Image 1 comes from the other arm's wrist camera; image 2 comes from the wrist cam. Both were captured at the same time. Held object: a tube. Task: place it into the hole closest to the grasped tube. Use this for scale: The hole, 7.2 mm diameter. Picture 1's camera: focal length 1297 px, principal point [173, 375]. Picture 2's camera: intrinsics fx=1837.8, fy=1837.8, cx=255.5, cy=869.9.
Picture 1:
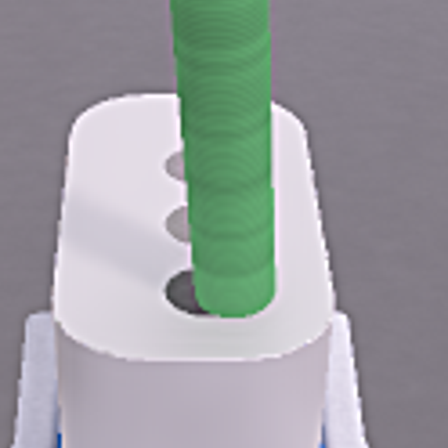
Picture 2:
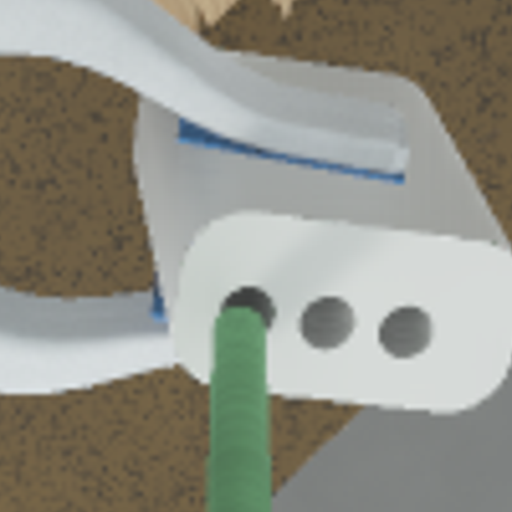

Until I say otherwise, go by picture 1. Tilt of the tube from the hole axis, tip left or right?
right

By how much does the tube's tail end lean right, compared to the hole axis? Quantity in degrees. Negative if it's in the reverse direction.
-4

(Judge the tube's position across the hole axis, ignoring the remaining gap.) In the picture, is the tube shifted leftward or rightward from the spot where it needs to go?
It's shifted rightward.

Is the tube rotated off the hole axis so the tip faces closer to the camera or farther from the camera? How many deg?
8 degrees farther

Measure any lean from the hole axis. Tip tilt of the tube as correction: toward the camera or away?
As correction, the tip should be tilted 8° toward the camera.

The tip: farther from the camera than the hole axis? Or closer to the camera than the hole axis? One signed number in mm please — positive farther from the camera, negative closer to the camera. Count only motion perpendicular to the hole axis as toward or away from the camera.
-0.6
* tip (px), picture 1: [235, 289]
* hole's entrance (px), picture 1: [207, 291]
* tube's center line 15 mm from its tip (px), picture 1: [227, 142]
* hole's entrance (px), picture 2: [247, 314]
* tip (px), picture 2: [239, 332]
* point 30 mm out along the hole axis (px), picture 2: [280, 430]
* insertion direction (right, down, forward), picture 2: [-0.13, -0.66, 0.74]
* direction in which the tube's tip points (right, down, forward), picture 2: [-0.01, -0.59, 0.81]
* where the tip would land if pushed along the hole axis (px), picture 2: [238, 330]
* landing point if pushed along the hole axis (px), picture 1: [235, 296]

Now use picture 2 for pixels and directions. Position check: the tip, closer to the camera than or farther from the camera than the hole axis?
farther

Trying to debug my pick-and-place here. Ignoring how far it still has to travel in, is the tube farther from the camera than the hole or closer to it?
Farther
